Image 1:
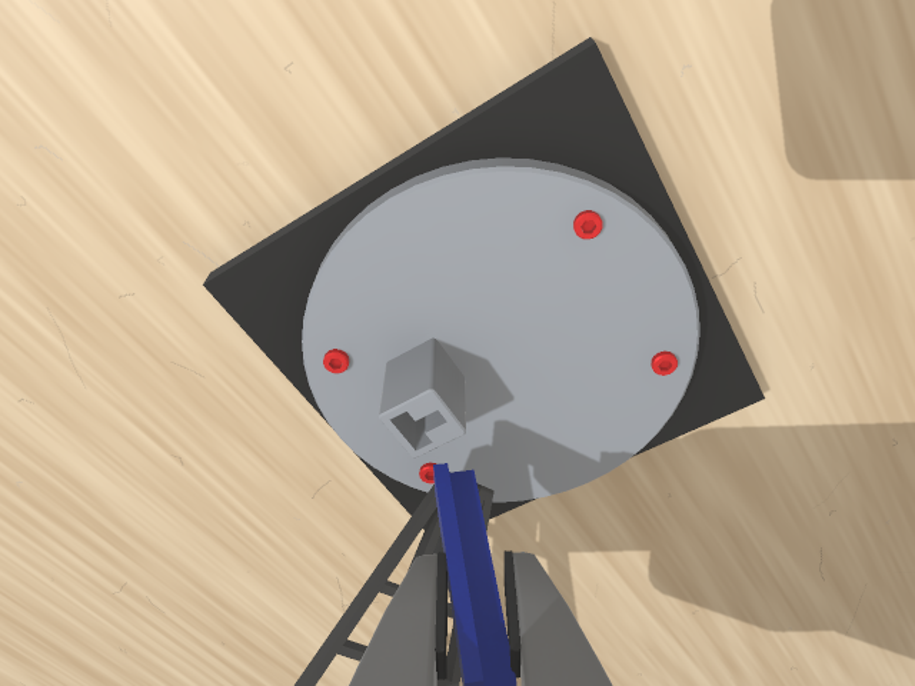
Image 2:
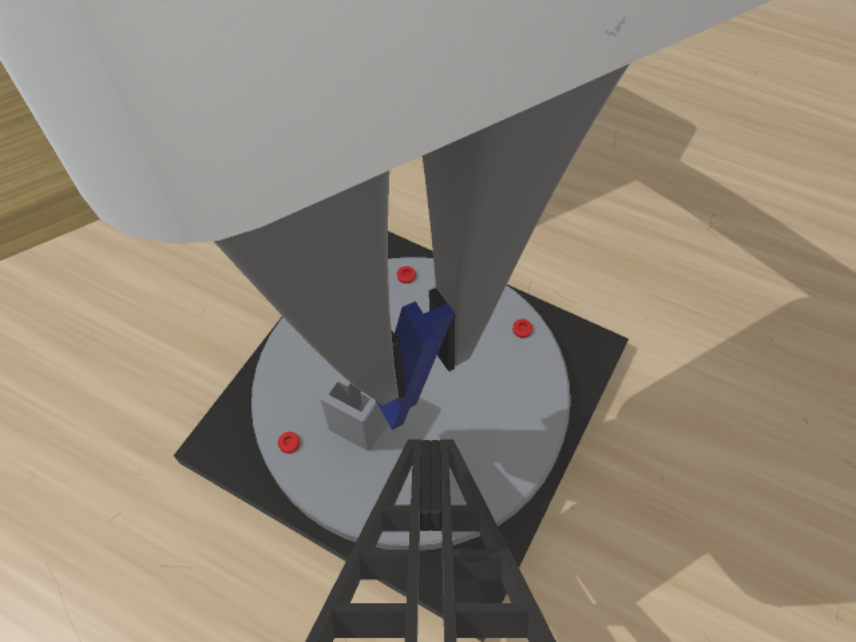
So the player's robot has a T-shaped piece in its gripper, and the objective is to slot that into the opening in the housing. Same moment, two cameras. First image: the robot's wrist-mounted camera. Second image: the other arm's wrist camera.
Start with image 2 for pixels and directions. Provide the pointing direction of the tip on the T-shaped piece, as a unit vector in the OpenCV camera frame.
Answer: [-0.17, 0.48, 0.86]
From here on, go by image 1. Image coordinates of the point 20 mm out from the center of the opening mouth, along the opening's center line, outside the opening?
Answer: [418, 495]
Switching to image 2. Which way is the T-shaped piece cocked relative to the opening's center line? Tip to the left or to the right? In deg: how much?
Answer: Left, 9°
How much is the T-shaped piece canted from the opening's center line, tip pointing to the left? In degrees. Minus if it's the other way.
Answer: 9
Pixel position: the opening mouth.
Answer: [355, 387]
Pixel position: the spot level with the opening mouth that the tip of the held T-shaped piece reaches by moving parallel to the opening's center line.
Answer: [399, 412]
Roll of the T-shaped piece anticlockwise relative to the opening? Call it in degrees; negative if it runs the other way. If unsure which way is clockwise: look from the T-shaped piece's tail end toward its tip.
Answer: -30
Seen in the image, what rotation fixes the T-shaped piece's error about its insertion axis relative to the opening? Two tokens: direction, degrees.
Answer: anticlockwise 30
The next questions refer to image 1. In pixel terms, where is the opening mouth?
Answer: [422, 425]
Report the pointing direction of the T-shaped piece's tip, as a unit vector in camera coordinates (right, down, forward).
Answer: [-0.14, -0.64, 0.76]
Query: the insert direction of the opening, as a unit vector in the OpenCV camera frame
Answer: [-0.01, -0.54, 0.84]
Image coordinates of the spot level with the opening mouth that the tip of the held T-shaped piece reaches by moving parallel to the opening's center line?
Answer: [454, 467]
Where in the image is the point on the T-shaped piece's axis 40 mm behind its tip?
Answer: [485, 659]
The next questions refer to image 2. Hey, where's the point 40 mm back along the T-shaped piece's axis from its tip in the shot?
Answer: [427, 330]
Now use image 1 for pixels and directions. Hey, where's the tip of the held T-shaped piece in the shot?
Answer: [454, 475]
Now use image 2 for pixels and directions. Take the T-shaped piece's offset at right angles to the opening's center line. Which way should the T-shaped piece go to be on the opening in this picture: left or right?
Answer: left
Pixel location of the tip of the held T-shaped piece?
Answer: [398, 407]
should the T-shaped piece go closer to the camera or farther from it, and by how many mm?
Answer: farther from the camera, 8 mm
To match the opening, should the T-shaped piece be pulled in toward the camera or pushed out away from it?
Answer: Pushed out
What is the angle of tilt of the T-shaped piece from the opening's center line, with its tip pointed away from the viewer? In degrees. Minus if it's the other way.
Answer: 4
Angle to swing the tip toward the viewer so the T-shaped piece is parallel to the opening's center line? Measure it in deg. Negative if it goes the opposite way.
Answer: 4
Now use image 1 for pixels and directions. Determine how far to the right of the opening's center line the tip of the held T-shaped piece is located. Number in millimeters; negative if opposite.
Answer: 7
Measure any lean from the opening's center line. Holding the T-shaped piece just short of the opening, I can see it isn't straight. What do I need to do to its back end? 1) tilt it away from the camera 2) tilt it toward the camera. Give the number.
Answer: 2
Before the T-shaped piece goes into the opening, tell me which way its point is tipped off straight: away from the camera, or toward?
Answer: Toward
